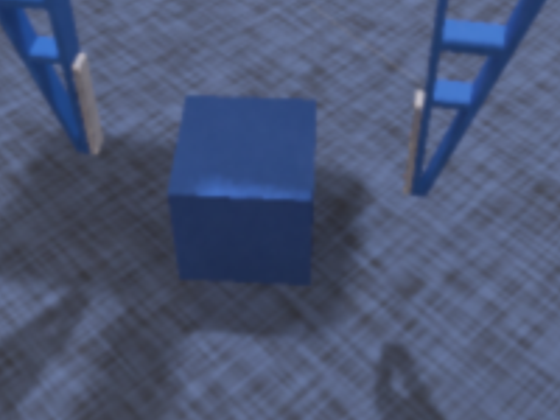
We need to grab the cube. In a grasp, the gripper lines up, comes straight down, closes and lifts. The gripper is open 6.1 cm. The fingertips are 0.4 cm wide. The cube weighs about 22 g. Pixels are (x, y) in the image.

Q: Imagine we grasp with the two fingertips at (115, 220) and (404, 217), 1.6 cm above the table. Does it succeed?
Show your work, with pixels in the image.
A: Way in: clear.
The fingers overlap it by 1.2 cm from their tips.
Width at the pads: 2.8 cm
Once gripped, the pads press on it head-on.
Weight: about 22 g
Center of mass: (247, 190), 1.0 cm horizontally from the middle of where it's gripped
The pads can hold that.
Answer: Yes
